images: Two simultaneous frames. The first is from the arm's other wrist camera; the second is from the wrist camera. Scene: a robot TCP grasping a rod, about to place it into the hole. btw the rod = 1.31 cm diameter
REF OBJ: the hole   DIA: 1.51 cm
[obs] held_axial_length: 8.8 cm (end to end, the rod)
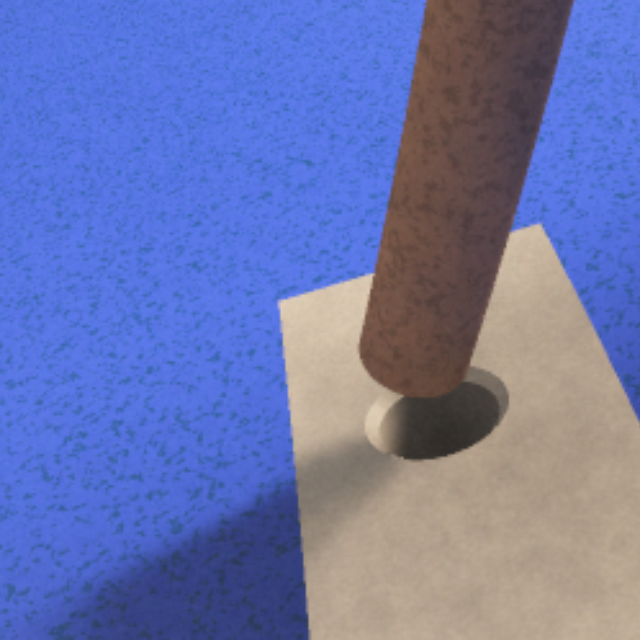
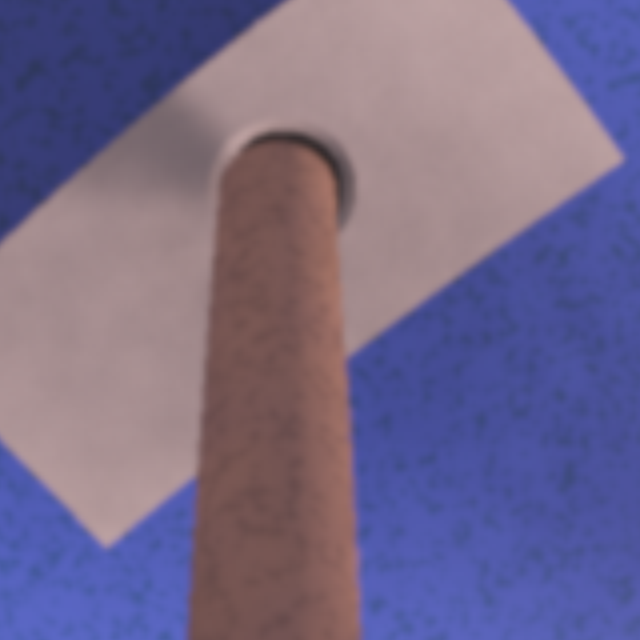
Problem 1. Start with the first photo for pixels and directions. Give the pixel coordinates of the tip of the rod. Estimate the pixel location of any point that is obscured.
x=413, y=357

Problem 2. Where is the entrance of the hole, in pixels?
x=436, y=410

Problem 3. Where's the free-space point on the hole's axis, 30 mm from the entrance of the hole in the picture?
x=371, y=192

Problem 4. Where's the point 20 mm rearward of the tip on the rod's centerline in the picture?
x=445, y=231

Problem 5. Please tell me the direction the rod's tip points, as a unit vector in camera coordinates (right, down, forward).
[0.00, 0.66, 0.75]

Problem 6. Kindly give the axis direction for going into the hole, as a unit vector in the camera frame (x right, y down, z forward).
[0.36, 0.80, 0.48]

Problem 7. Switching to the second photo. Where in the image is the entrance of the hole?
x=283, y=188

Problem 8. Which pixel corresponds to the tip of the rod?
x=276, y=187

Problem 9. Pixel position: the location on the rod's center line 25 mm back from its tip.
x=275, y=317

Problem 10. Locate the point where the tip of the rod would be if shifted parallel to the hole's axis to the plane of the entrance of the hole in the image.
x=277, y=183

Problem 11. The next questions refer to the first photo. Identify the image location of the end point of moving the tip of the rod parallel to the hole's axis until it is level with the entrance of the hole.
x=429, y=413

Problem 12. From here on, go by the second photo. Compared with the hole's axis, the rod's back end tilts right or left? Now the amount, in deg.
Right, 0.7°

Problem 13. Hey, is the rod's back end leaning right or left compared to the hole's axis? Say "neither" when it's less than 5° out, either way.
neither

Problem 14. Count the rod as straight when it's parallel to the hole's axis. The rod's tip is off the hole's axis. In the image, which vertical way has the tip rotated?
Up

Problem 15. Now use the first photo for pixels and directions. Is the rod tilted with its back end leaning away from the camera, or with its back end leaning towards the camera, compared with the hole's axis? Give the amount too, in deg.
Towards, 17.9°

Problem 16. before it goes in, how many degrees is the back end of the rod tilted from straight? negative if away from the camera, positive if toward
+17.9°
